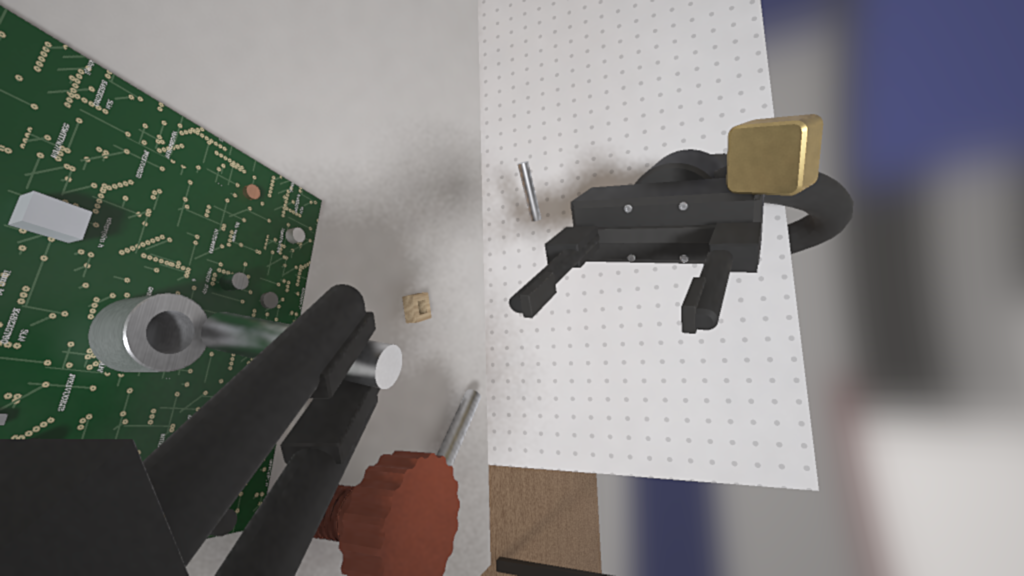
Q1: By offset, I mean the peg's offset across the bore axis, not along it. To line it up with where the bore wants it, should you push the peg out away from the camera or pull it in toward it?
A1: Pull in

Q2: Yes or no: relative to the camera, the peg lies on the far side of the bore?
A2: Yes

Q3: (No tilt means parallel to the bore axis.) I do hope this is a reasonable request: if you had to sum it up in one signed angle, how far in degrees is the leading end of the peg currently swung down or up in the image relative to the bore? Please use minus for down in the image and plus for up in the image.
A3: +12°

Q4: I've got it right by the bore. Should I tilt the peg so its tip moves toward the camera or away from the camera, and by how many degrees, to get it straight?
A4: Tip away from the camera, 4°

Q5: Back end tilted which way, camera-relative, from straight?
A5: Away from the camera.

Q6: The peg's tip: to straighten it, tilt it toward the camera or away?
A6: Away, by 4°.
